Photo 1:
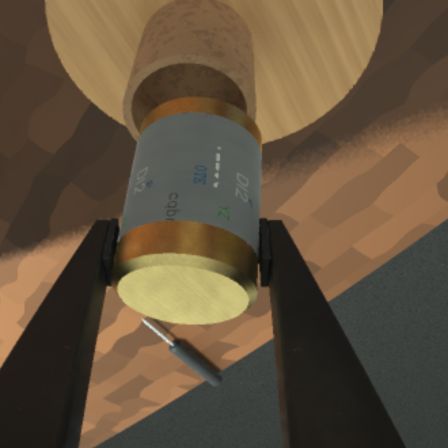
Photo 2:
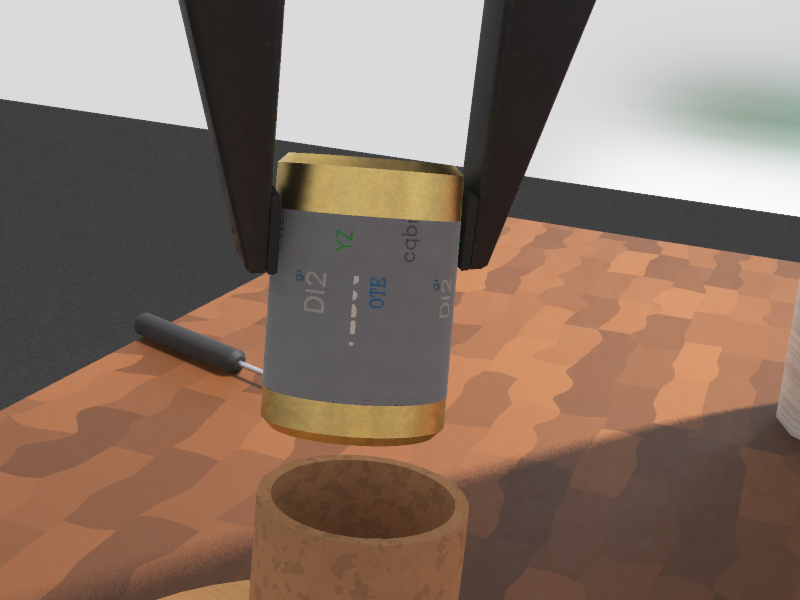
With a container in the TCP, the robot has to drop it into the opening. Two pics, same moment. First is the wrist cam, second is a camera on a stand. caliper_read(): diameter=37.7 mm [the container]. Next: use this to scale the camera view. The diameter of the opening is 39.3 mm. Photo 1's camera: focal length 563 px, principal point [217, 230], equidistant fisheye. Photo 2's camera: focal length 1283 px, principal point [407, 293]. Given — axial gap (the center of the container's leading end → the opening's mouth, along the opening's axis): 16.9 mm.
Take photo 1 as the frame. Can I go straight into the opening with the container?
No. Tilt the container's tail end 10 deg toward the viewer, pivoting on its leading end. Shift the container 4.6 mm to the left and 3.6 mm away from the viewer. Then push it straight in.
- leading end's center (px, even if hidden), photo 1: [201, 136]
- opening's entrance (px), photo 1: [189, 113]
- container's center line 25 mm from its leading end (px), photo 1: [193, 201]
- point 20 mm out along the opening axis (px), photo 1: [184, 150]
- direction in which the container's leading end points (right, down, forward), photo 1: [0.07, -0.84, 0.54]
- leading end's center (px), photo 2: [351, 428]
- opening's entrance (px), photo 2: [363, 496]
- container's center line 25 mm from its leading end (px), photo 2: [360, 307]
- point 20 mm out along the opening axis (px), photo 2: [371, 408]
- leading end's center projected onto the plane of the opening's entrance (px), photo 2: [344, 503]
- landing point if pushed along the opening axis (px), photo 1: [203, 105]
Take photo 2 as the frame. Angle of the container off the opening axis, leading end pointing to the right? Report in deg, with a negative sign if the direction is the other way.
1
